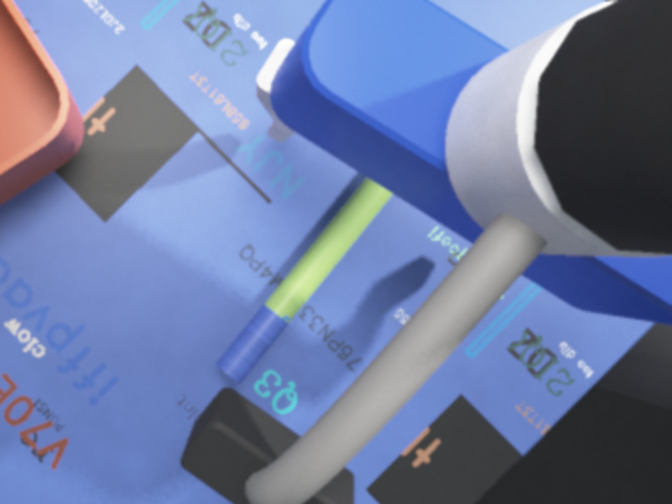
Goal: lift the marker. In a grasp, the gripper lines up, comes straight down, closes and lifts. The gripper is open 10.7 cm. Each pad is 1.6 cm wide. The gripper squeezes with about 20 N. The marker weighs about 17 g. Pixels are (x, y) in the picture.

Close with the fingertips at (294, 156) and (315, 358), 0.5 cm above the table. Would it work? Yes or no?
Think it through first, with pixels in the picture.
Way in: clear.
The fingers overlap it by 1.1 cm from their tips.
Width at the pads: 3.3 cm
Once gripped, the pads press on it head-on.
Weight: about 17 g
Center of mass: (311, 270), 0.3 cm horizontally from the middle of where it's gripped
The pads can hold that.
Answer: Yes
